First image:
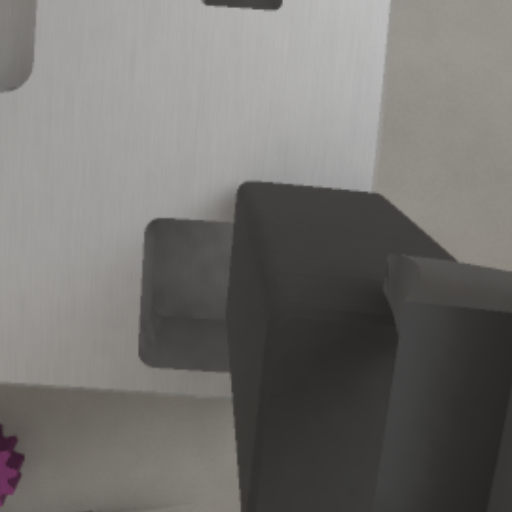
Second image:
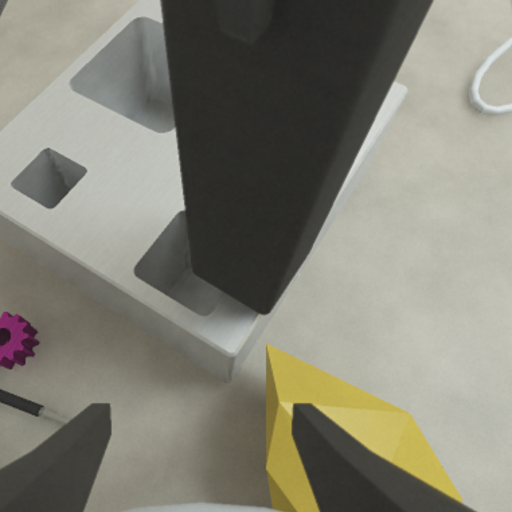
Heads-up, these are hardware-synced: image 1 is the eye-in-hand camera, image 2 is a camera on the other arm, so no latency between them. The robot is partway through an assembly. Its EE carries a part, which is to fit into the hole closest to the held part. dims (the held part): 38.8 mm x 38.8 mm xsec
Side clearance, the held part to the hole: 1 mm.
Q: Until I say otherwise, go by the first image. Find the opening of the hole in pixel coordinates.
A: (218, 298)

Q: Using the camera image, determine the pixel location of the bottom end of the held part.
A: (305, 259)

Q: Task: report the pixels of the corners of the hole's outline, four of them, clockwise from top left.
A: (145, 216), (303, 228), (288, 377), (137, 366)

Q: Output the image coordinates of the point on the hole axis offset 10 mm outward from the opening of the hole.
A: (218, 307)

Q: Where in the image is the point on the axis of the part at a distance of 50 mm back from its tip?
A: (330, 311)

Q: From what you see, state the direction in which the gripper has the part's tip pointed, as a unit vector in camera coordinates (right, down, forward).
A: [-0.02, -0.39, 0.92]

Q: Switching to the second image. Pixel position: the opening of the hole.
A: (193, 260)

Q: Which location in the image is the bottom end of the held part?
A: (250, 260)

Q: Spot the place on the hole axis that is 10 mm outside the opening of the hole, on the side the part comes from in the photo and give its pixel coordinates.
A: (192, 248)

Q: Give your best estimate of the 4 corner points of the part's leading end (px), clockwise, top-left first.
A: (238, 210), (308, 249), (265, 315), (192, 271)

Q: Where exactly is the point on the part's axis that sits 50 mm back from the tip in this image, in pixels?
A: (266, 184)

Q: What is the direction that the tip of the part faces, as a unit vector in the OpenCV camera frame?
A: [0.03, 0.32, 0.95]

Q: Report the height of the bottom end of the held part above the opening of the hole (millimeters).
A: 1.7 mm

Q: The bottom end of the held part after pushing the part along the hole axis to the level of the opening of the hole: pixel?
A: (250, 262)

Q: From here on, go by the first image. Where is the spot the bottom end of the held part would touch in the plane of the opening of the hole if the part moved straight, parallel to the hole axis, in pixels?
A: (305, 258)

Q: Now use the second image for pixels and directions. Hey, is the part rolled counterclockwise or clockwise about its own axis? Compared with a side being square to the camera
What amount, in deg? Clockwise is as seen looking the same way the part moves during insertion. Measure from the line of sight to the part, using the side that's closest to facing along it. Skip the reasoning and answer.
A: clockwise, 21.7°

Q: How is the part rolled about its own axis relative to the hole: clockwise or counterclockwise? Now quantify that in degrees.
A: clockwise, 0.7°

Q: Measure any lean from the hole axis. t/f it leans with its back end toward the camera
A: true

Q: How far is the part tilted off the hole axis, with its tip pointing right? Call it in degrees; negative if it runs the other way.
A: -0.3

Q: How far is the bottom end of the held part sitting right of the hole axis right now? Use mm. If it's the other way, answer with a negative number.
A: +25.0

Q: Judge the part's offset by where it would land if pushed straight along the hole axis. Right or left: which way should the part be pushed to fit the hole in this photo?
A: It should be pushed to the left.
